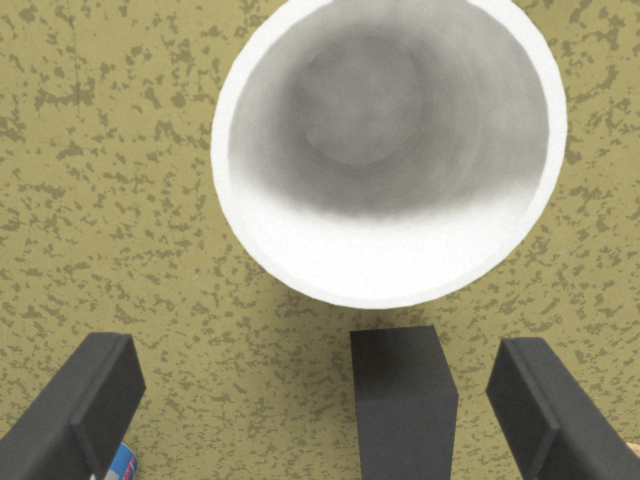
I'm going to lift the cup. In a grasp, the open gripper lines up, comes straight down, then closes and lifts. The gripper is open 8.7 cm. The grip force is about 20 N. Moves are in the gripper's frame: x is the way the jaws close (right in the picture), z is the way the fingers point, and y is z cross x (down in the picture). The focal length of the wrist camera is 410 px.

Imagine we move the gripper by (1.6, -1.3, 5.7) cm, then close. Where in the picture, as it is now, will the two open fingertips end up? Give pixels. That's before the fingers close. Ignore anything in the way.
(239, 214) and (485, 217)

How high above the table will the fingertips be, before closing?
3.5 cm

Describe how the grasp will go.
It slips out as the fingers close.

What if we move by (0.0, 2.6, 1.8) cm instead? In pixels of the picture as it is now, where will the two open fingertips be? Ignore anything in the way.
(178, 379) and (453, 382)
